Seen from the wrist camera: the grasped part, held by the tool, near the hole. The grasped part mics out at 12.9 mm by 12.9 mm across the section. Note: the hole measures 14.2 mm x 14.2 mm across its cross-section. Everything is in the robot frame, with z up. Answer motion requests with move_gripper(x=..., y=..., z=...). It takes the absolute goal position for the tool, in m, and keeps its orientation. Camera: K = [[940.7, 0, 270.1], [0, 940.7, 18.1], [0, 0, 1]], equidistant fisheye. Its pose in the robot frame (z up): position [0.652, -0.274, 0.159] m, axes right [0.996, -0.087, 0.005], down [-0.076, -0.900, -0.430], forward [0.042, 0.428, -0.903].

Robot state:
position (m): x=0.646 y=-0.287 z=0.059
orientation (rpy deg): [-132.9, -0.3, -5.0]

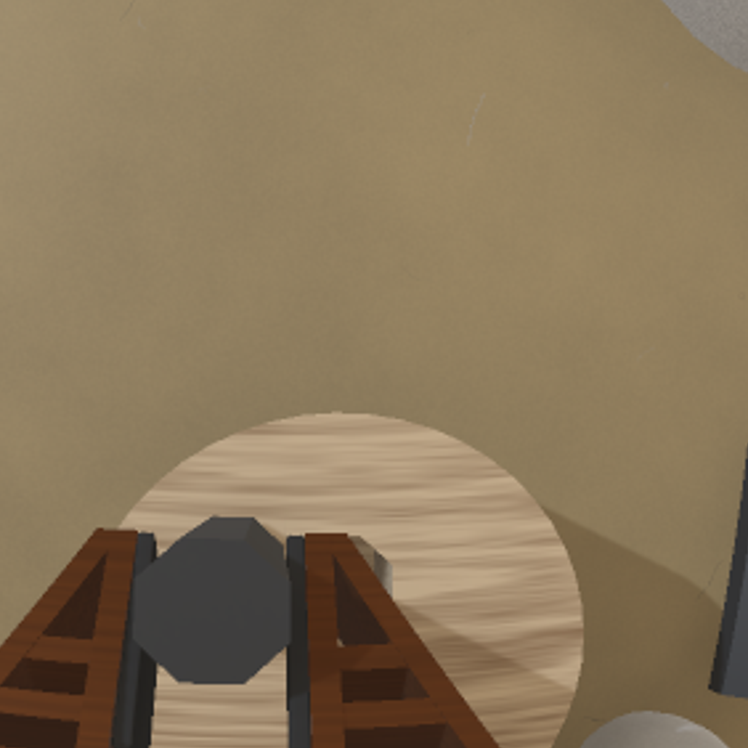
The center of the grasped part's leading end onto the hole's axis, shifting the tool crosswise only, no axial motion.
move_gripper(x=0.659, y=-0.292, z=0.059)
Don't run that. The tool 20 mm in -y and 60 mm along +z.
move_gripper(x=0.646, y=-0.307, z=0.119)
